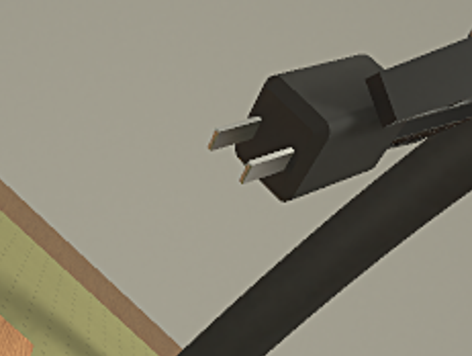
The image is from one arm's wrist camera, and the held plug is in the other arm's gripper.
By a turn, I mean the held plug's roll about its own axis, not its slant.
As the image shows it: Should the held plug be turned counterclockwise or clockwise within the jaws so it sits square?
Clockwise

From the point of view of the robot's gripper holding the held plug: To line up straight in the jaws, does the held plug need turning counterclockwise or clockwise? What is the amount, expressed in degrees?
30° counterclockwise

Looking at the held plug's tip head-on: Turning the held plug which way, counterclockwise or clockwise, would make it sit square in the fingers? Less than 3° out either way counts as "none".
Clockwise
